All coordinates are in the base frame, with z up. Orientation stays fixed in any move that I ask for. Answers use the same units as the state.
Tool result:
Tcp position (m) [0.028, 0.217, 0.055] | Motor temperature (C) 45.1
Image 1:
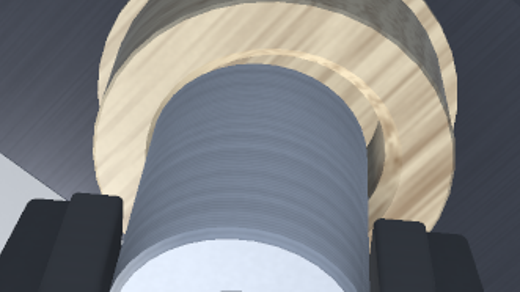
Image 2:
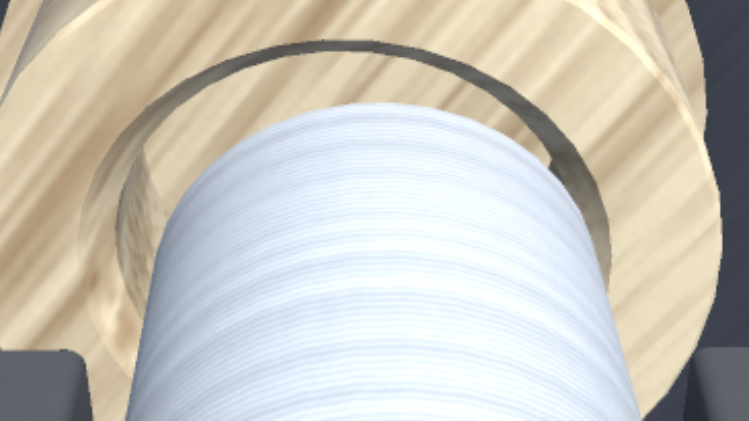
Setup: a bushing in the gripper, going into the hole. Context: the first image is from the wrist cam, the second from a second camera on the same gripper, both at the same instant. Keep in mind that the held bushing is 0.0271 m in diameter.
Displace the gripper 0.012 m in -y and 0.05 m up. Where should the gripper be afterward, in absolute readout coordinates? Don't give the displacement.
[0.028, 0.205, 0.105]
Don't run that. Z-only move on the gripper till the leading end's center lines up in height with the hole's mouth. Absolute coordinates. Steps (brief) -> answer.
Now at [0.028, 0.217, 0.055]
Move by [0.000, 0.000, -0.001]
x: 0.028 + 0.000 = 0.028
y: 0.217 + 0.000 = 0.217
z: 0.055 - 0.001 = 0.054
Answer: [0.028, 0.217, 0.054]
